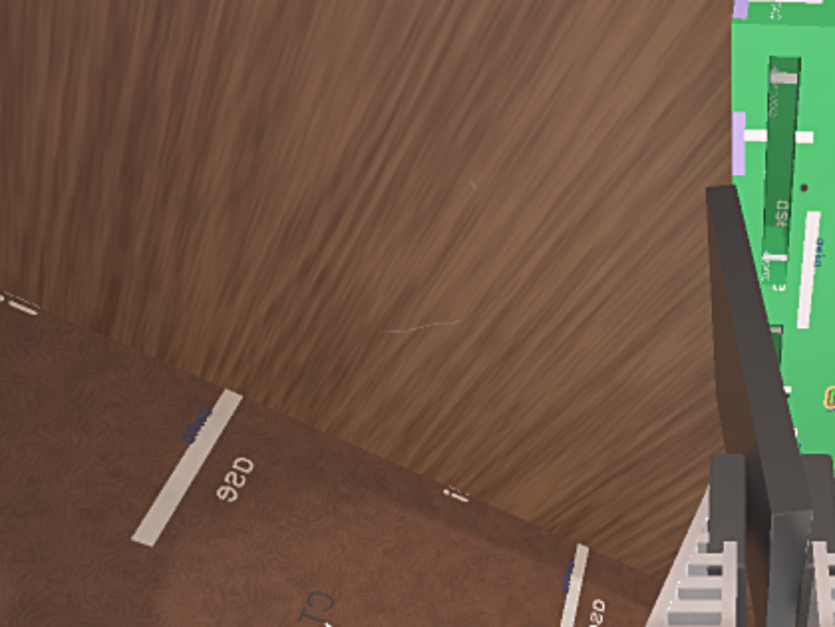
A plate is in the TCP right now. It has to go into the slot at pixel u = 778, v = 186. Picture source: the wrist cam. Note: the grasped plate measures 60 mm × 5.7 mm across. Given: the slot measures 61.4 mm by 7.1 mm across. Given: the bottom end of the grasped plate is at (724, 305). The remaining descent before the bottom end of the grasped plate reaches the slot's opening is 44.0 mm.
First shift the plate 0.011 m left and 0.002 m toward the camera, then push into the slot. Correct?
No. That move goes the wrong way. Swing the plate's tail end 12 degrees left and 3 degrees toward the camera, pivoting on its leading end. Shift the plate 0.011 m right and 0.002 m toward the camera. Then push it straight in.

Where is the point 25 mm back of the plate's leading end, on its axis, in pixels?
(741, 392)

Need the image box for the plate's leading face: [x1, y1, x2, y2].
[705, 183, 738, 395]

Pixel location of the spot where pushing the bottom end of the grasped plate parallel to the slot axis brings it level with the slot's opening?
(735, 191)

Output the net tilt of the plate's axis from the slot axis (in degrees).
12
